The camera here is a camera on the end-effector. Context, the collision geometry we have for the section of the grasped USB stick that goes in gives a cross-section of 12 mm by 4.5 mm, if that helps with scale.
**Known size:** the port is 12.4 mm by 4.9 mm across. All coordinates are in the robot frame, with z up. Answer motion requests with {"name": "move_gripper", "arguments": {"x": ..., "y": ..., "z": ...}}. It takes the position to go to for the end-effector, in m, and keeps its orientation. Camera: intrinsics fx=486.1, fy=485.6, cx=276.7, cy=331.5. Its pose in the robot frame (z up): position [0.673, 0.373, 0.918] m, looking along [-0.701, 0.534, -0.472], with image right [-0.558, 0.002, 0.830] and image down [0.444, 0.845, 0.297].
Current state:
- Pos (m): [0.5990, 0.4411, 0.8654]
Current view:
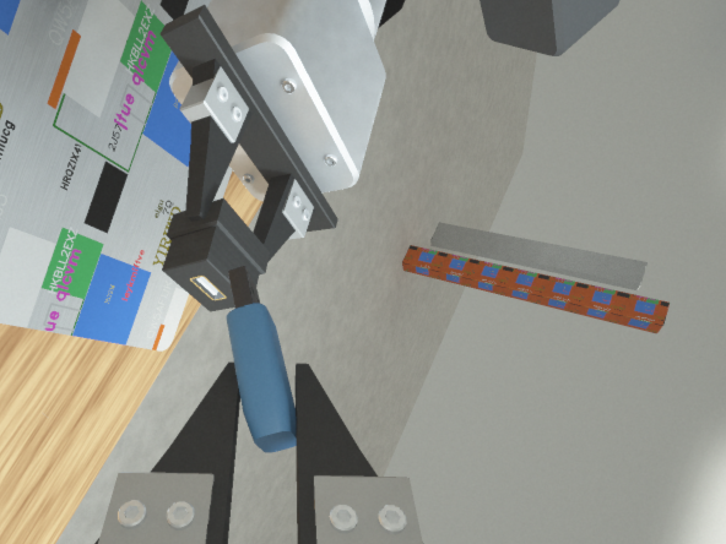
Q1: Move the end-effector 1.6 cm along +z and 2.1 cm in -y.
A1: {"name": "move_gripper", "arguments": {"x": 0.5990, "y": 0.4201, "z": 0.8814}}
